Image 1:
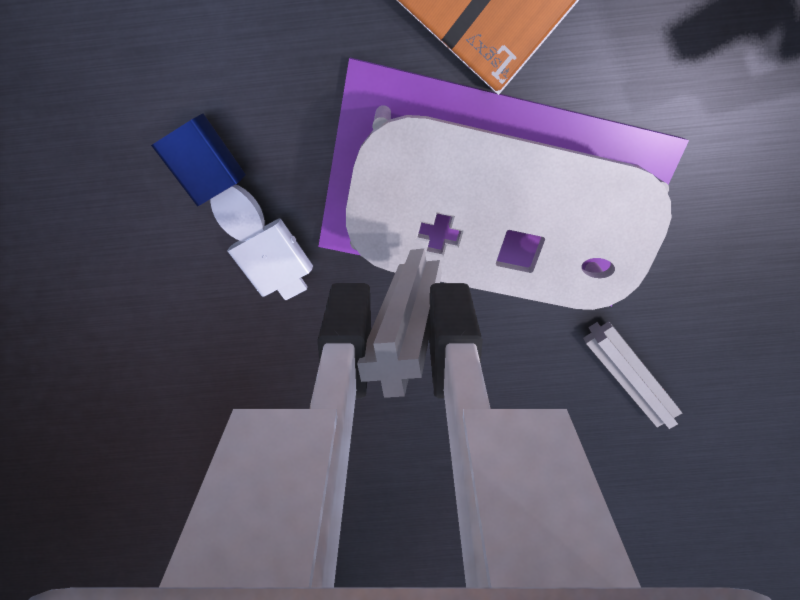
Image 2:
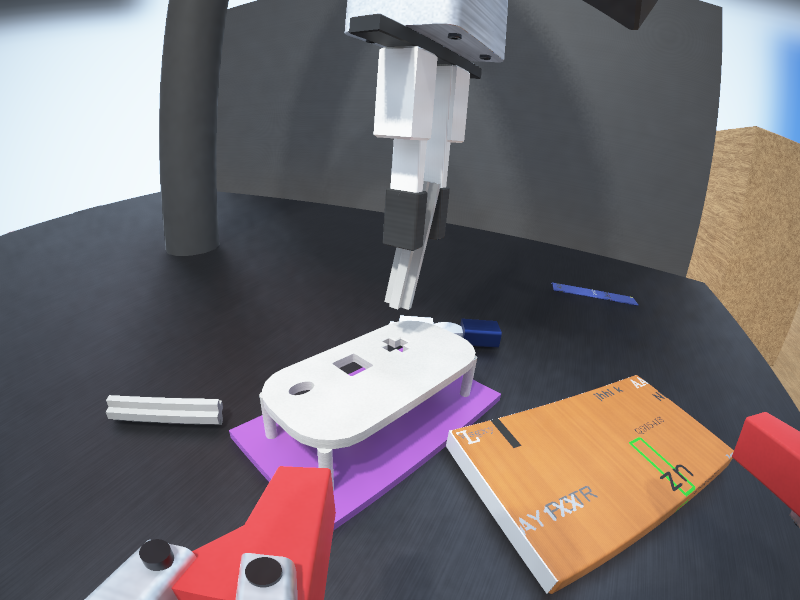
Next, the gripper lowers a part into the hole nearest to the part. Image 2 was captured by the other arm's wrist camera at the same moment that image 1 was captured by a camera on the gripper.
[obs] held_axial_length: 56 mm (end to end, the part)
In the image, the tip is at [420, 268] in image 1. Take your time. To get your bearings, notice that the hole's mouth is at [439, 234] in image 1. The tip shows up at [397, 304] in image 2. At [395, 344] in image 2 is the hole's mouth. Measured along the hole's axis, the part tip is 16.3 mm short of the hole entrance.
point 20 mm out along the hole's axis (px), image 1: [444, 261]
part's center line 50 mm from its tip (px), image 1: [394, 354]
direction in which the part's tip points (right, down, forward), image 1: [0.14, -0.39, 0.91]
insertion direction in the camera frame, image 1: [0.00, -0.47, 0.88]
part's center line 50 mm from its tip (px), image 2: [423, 195]
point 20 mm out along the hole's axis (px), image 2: [398, 304]
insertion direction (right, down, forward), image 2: [-0.07, 0.91, 0.41]
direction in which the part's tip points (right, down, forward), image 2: [-0.21, 0.92, 0.33]
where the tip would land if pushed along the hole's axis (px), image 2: [395, 336]
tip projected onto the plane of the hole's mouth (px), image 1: [418, 246]

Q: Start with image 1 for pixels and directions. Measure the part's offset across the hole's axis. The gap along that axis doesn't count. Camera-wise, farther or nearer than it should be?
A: Farther

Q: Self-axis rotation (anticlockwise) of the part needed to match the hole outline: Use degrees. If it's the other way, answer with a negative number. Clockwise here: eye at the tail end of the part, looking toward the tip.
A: -22.1

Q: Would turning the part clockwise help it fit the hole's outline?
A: Yes.

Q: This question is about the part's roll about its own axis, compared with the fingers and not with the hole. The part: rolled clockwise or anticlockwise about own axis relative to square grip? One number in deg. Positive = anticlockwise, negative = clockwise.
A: 9.2

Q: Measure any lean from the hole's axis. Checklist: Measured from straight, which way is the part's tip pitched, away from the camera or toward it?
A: The tip is pitched 6.0° away from the camera.

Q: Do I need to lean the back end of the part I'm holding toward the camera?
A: No.

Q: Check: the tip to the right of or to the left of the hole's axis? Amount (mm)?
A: left, 6.8 mm

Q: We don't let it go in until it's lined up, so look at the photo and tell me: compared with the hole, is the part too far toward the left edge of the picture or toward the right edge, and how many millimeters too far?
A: Toward the left edge, 6.8 mm

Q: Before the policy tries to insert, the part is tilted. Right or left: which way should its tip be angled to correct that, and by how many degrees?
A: Left, 7.2 degrees

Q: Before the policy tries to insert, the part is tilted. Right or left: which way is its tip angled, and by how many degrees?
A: Right, 7.2 degrees
